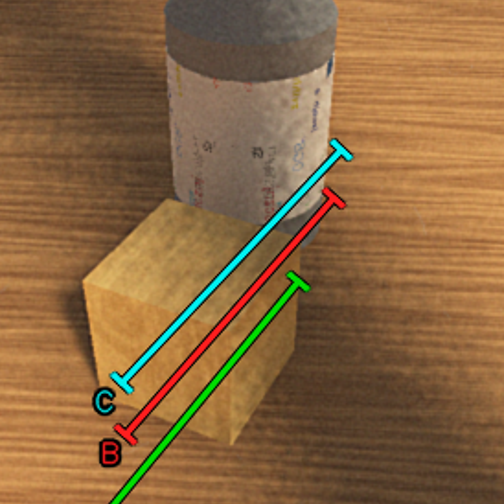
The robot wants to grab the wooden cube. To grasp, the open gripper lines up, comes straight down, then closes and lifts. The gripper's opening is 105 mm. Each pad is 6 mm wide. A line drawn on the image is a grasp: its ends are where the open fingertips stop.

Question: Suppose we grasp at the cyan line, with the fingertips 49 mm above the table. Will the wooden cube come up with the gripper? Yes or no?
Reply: No
